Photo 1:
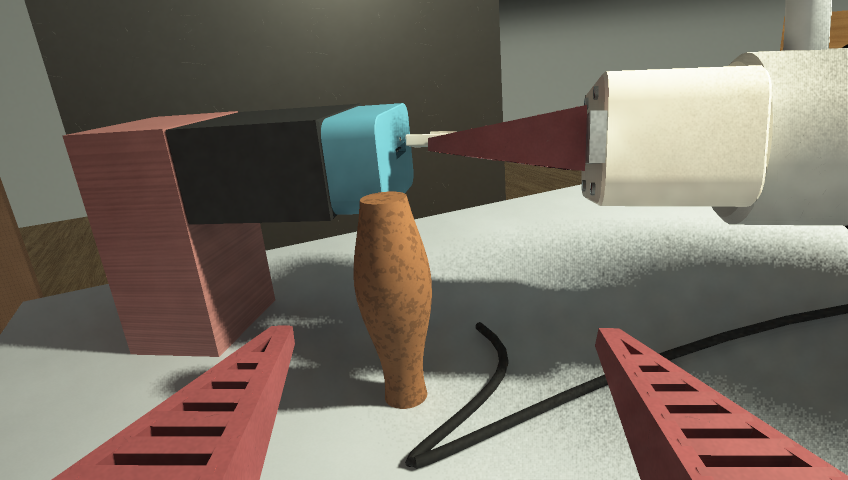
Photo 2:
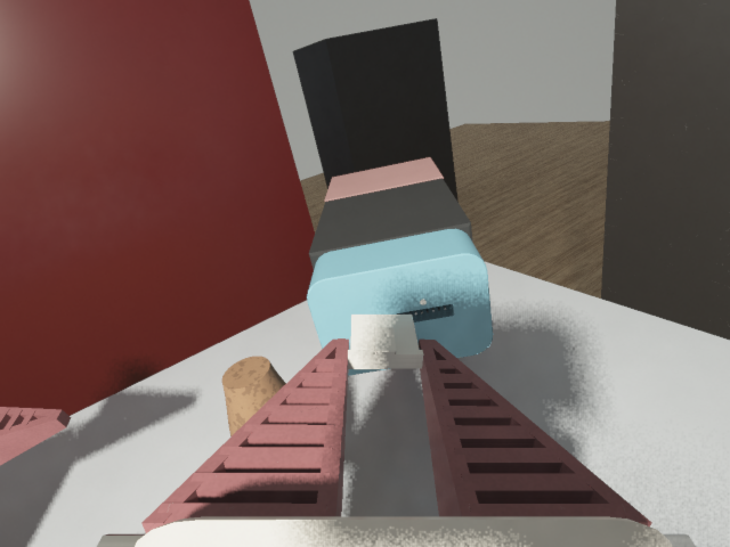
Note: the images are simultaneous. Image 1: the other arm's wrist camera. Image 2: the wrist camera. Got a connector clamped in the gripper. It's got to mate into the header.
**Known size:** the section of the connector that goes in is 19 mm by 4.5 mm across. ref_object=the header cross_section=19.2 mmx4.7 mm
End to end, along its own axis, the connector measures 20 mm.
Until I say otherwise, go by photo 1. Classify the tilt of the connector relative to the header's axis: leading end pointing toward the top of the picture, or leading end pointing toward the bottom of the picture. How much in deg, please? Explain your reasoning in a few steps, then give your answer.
Leading end at [410, 141]
10 mm back along its center line: [433, 140]
If it were straight, that would be at [433, 140]
The difference has a component of 0.7 px toward the bottom of the picture
At about 2.39 px/mm, that's 0.7 / 2.39 = 0.3 mm
Its rear end leans asin(0.3 / 10) = 2° that way, so its leading end points toward the top of the picture
=> up, 2°

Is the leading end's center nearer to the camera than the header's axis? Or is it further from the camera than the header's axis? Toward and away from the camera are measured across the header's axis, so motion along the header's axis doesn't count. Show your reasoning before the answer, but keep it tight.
Photo 1: leading end at [410, 141], header at [401, 150]
Photo 2: leading end at [381, 319], header at [425, 314]
Let g be the gap along the axis, d the offset away from photo 1's camera, and s the offset downward in photo 1
s ≈ -3.7 mm
In photo 1 it looks 4.2 mm out along the axis: 0.97 g + 0.24 d = 4.2
In photo 2 it looks -13.6 mm across the axis (right is positive): 0.98 d - 0.21 s = -13.6
Solving: g = 8.0 mm, d = -14.7 mm
=> nearer

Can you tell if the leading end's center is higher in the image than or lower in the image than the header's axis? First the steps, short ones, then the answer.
Leading end at [410, 141], header at [401, 150]
Gap along the axis ≈ 8.0 mm
Pushed straight in, it lands at [392, 142]
Its miss has a component of 8.5 px toward the top of the picture
Scale that way ≈ 2.28 px/mm
Offset = 8.5 / 2.28 = 3.7 mm
=> higher

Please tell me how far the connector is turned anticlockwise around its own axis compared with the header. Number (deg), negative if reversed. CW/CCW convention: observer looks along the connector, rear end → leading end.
-12

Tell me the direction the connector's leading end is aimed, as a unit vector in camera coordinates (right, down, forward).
[-0.99, -0.01, 0.17]

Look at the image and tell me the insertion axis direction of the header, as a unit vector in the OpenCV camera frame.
[-0.98, 0.02, 0.19]

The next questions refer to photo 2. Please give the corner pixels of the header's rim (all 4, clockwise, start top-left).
[395, 313], [452, 303], [454, 315], [398, 325]

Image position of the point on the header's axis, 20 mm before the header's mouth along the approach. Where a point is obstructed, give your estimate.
[433, 351]

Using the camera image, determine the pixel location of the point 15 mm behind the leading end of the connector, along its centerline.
[384, 349]

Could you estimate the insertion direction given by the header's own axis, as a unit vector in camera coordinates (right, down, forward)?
[0.00, -0.45, 0.89]

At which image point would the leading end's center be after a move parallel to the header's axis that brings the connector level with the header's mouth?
[381, 306]
